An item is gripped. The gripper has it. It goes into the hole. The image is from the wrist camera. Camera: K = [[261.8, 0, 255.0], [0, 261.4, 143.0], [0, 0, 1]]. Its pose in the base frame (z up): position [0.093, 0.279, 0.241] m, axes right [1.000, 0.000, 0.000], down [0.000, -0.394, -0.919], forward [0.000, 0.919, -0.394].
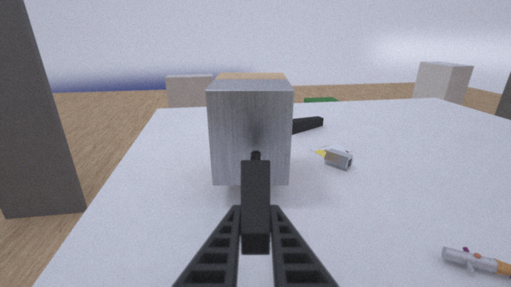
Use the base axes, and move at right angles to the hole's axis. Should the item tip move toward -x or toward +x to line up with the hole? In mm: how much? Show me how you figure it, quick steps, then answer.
Move to the right ≈ 0.3 mm, along [1.00, 0.00, 0.00]
Move away from the viewer ≈ 4.4 mm, along [0.00, 0.00, -1.00]
x: 0.3 × 1.0 + 4.4 × 0.0 = 0.3 mm
So: 0.3 mm +x
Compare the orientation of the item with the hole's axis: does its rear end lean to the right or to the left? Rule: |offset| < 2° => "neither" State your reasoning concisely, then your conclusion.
Tip at (255, 157)
50 mm back along its center line: (255, 198)
If it were straight, that would be at (255, 195)
The difference has a component of 0.0 px to the left
At about 1.7 px/mm, that's 0.0 / 1.7 = 0.0 mm
Its rear end leans asin(0.0 / 50) = 0° that way
So: neither
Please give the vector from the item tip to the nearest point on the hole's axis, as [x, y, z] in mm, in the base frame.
[0.4, 0.0, -4.4]
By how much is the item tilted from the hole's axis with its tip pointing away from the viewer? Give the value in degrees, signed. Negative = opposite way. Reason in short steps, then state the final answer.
Tip at (255, 157)
50 mm back along its center line: (255, 198)
If it were straight, that would be at (255, 195)
The difference has a component of 2.9 px away from the viewer
At about 1.42 px/mm, that's 2.9 / 1.42 = 2.0 mm
Its rear end leans asin(2.0 / 50) = 2° that way, so its tip points toward the viewer
So: -2
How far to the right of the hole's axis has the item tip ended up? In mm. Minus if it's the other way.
-0.3
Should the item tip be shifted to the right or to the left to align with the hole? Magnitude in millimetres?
0.3 mm right
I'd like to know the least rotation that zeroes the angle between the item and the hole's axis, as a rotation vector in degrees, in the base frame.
[-2, 0, 0]
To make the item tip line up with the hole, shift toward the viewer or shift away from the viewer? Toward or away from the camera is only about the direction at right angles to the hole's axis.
away
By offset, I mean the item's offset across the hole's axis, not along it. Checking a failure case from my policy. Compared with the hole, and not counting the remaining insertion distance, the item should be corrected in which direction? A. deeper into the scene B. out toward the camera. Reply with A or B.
A
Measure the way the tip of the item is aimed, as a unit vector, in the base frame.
[0.00, 1.00, 0.04]
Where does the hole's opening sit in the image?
(255, 155)
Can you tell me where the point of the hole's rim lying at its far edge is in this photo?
(255, 160)
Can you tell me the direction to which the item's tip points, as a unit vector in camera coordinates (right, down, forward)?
[0.00, -0.43, 0.90]
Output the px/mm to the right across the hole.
1.2
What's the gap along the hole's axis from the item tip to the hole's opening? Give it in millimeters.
12.0 mm
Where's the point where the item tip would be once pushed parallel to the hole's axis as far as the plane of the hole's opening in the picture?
(255, 150)
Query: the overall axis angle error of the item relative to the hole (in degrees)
2
